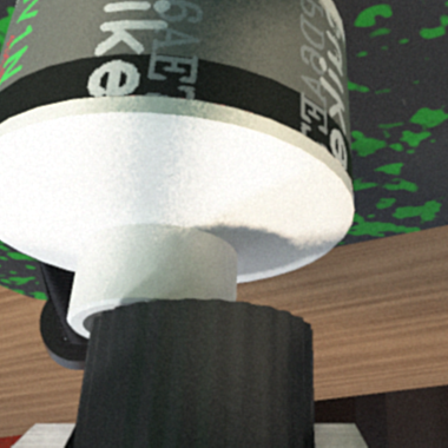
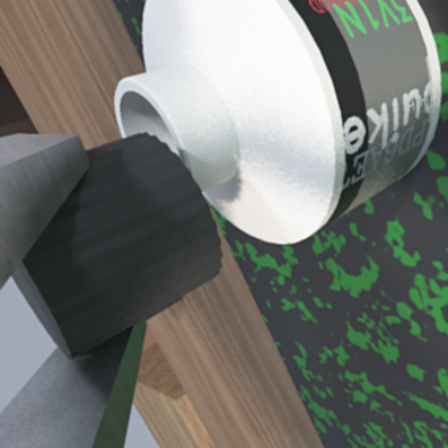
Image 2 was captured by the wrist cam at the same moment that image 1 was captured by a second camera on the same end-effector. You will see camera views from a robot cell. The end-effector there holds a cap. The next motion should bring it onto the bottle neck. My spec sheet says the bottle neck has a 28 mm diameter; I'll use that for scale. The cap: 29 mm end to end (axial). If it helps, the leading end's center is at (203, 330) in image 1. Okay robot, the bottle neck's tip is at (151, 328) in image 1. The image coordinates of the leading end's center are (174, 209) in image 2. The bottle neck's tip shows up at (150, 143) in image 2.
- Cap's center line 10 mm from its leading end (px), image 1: (198, 400)
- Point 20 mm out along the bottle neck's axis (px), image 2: (52, 178)
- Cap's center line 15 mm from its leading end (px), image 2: (103, 240)
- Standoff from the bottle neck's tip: 3.7 mm
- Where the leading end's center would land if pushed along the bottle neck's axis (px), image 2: (190, 201)
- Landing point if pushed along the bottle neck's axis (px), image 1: (205, 306)
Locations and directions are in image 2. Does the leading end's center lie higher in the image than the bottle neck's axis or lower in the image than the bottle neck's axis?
Lower
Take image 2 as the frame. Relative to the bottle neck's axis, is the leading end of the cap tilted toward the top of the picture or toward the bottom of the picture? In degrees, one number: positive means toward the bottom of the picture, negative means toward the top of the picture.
1
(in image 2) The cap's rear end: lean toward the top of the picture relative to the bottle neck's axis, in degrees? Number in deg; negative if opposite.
1
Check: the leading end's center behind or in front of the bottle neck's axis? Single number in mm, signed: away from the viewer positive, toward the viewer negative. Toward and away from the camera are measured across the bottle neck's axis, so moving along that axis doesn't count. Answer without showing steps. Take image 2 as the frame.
-4.9
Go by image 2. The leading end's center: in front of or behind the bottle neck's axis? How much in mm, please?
4.9 mm in front
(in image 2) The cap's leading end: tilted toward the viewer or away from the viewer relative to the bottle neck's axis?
Toward
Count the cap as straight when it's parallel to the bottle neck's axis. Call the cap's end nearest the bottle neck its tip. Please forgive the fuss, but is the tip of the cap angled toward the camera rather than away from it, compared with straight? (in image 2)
Yes
